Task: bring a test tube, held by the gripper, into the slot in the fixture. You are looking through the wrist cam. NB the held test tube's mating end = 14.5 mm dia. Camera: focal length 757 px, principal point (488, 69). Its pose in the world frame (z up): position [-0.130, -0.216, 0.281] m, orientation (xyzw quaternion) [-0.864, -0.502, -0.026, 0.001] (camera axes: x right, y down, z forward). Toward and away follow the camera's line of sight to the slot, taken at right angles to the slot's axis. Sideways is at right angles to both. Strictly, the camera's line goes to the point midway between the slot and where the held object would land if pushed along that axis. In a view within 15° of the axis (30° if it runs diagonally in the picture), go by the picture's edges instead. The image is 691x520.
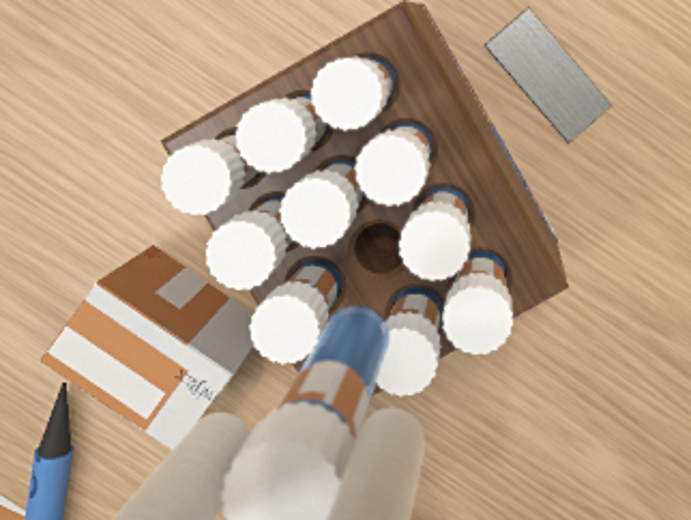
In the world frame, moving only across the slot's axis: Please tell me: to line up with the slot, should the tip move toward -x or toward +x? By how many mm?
4 mm -x

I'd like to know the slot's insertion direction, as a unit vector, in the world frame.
[0.00, 0.07, -1.00]

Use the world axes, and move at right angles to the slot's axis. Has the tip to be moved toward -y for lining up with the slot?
yes

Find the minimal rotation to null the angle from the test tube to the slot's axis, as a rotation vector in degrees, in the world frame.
[0, 0, 0]

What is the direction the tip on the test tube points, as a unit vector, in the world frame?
[0.00, 0.07, -1.00]
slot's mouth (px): (379, 250)
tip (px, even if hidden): (357, 336)
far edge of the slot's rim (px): (367, 273)
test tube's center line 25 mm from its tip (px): (333, 390)
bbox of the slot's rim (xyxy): [353, 225, 404, 275]
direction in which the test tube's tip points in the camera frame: [0.02, -0.06, 1.00]
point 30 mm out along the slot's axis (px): (360, 284)
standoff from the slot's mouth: 59 mm
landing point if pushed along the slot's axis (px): (394, 255)
